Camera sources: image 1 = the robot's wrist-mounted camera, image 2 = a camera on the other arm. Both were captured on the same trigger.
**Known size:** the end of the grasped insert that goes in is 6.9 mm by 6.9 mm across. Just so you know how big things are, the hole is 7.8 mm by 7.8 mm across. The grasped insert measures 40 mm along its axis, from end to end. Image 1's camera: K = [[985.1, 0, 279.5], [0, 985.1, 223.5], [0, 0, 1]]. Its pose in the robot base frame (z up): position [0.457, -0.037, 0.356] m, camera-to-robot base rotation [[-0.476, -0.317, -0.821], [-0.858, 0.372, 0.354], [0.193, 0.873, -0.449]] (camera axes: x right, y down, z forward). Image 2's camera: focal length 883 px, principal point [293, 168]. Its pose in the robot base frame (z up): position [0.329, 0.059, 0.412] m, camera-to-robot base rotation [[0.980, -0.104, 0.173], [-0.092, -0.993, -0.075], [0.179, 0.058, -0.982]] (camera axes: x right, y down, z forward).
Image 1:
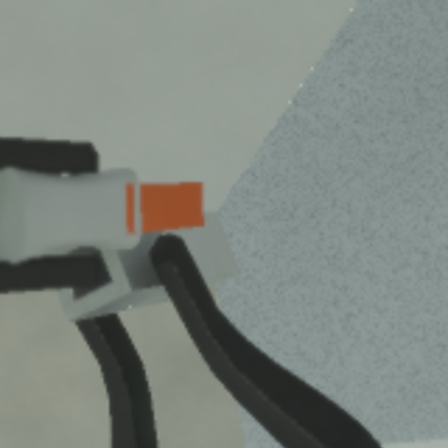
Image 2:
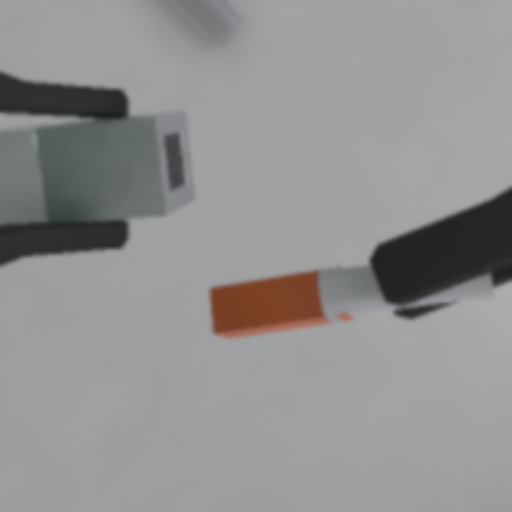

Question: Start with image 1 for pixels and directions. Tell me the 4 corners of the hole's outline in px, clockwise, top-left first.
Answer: [58, 257], [94, 238], [111, 281], [75, 299]

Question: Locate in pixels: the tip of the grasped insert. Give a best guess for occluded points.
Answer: [185, 204]

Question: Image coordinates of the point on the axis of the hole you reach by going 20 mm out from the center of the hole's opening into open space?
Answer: [10, 278]

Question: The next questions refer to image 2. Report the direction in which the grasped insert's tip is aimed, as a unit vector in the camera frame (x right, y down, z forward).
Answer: [-0.96, 0.18, 0.19]

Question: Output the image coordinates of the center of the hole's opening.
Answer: [176, 161]

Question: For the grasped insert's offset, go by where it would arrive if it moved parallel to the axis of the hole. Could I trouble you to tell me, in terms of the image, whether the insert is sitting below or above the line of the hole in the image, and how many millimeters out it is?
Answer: Below, 23 mm

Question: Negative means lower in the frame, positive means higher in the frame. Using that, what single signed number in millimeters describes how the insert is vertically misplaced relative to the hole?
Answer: -23 mm

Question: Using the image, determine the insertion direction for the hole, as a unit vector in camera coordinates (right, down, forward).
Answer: [-0.98, 0.08, 0.20]

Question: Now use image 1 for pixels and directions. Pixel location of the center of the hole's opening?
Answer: [84, 269]

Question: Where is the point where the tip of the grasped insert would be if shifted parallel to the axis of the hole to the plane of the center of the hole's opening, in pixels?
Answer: [195, 204]

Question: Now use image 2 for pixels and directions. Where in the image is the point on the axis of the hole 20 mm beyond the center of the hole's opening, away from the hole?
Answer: [310, 150]

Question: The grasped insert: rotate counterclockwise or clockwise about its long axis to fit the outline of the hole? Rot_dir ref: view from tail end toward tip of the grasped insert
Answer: Counterclockwise

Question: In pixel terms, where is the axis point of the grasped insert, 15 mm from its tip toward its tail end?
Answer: [315, 298]

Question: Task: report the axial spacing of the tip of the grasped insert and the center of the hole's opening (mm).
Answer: 3

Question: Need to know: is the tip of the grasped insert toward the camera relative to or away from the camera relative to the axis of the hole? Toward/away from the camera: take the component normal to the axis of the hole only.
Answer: Away

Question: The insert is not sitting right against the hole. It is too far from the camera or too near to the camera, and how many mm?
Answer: Too far from the camera, by 6 mm.

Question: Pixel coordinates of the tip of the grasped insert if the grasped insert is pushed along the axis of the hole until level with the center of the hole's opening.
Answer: [197, 314]

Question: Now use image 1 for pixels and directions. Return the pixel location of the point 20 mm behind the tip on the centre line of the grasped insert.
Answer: [106, 209]

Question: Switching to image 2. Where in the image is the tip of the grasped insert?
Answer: [218, 313]

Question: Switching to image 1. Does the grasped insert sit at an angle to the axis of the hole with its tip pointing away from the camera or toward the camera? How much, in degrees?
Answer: 6° toward

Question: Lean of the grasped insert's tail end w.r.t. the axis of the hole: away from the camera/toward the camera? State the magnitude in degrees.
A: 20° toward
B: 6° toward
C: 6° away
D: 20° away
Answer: C

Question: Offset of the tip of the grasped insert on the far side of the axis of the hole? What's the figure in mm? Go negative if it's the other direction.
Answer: -22
